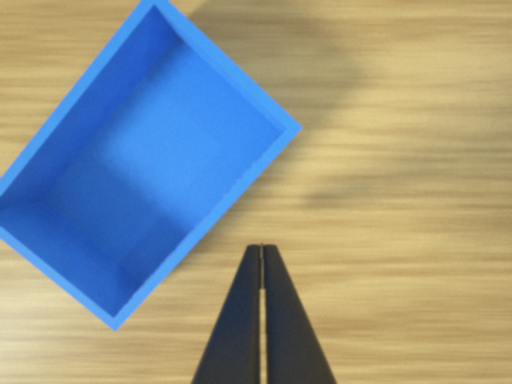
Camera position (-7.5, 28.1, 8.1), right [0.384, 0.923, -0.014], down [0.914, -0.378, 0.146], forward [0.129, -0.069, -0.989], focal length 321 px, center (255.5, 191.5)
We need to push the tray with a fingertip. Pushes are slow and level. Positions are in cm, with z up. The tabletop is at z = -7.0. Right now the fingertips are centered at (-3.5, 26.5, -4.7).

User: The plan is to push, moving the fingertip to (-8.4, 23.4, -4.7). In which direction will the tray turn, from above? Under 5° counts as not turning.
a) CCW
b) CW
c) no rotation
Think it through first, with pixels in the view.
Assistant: The push goes from (261, 248) to (143, 169).
In the view, it goes mostly left.
The center of mass is at (152, 168). Projected to the push's height, it's at (143, 170).
The push's line passes through the center of mass.
Pushing left, through the center of mass, slides it with almost no turn.
Answer: c
